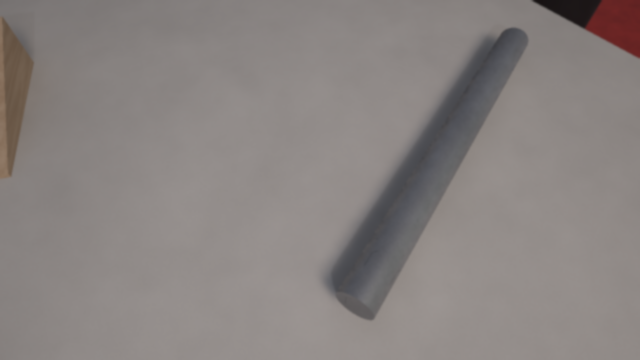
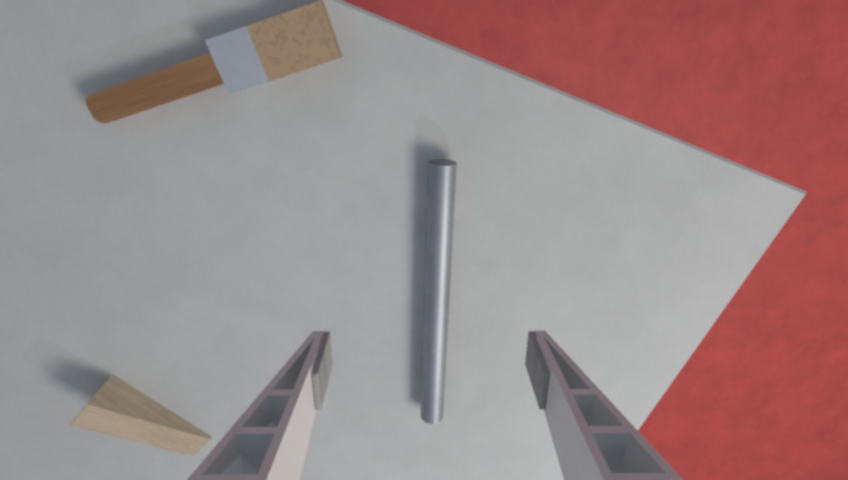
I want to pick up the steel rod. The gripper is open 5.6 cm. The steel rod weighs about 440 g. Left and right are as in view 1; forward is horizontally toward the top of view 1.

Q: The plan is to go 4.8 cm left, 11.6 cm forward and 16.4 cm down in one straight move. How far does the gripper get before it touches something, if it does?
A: All the way
